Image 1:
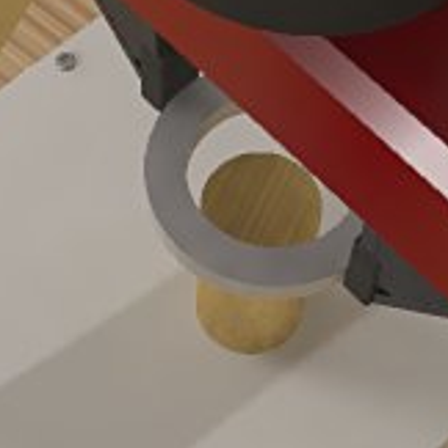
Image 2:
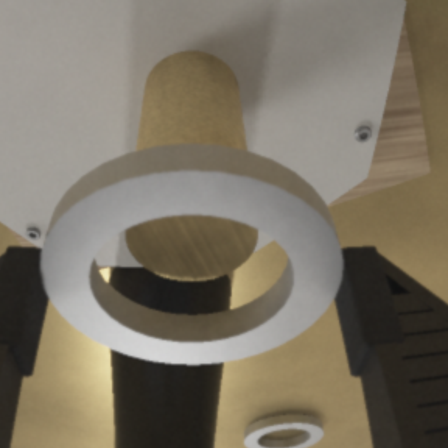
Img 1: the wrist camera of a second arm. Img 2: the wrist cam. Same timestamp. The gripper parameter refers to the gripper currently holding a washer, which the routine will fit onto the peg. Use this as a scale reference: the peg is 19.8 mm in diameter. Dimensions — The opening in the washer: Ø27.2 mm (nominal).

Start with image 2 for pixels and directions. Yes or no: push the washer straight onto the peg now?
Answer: Yes. It's lined up and straight, so slide it straight on.
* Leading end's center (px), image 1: (271, 183)
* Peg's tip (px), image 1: (261, 205)
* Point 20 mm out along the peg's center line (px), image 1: (268, 147)
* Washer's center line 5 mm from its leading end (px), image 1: (273, 169)
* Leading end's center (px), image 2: (191, 258)
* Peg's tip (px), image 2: (191, 239)
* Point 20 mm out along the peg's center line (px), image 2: (191, 354)
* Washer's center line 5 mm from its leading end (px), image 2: (191, 286)
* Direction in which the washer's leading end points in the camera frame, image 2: [0.00, -0.54, 0.84]
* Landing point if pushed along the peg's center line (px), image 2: (191, 230)
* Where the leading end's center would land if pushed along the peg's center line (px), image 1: (269, 199)
